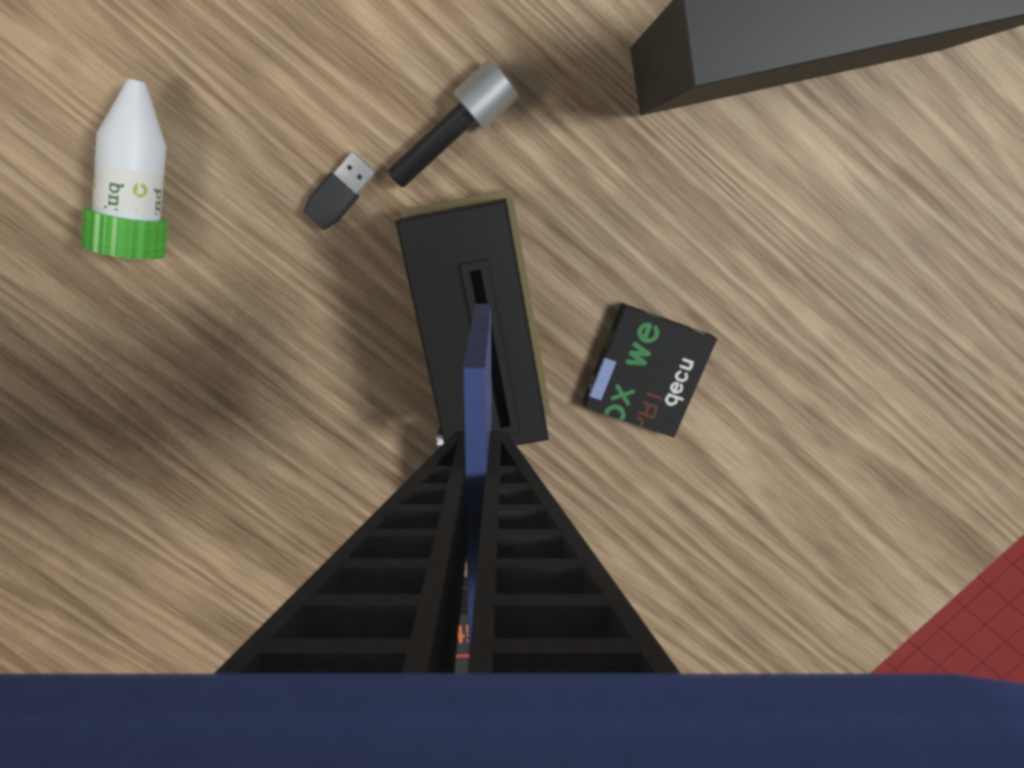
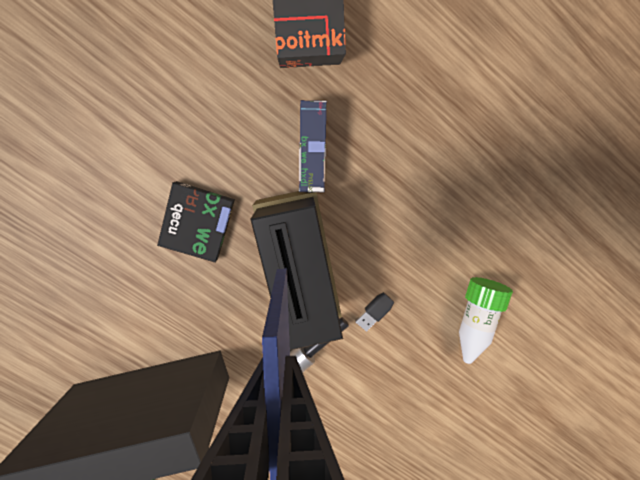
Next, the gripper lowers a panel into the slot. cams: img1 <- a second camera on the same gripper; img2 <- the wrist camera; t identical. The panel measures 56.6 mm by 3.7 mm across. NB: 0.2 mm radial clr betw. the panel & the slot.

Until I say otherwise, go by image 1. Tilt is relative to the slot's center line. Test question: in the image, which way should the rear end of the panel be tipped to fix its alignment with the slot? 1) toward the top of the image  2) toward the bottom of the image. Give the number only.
1
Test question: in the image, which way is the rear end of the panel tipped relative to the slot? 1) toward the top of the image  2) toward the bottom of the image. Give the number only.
2
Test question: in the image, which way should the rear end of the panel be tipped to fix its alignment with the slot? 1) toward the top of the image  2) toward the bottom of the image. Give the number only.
1
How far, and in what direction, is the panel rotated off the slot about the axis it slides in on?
10.4 degrees clockwise
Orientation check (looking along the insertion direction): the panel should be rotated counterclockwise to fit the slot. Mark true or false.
True
